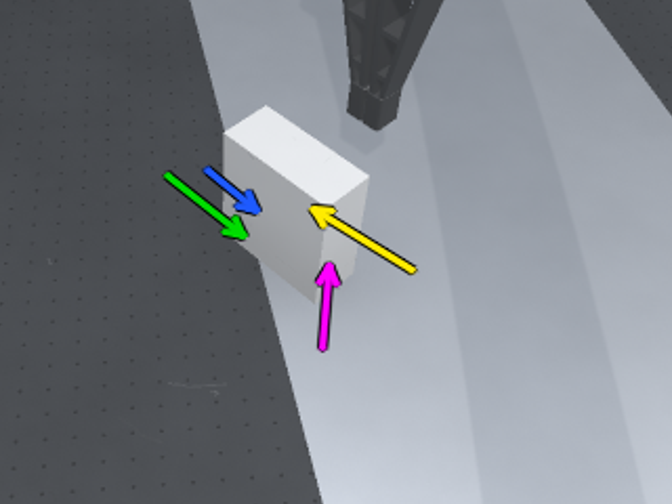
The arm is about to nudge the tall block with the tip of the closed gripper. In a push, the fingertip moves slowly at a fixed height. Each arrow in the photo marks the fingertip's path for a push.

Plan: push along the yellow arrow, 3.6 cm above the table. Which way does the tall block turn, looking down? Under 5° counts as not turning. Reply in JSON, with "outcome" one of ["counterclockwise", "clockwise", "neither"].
{"outcome": "neither"}
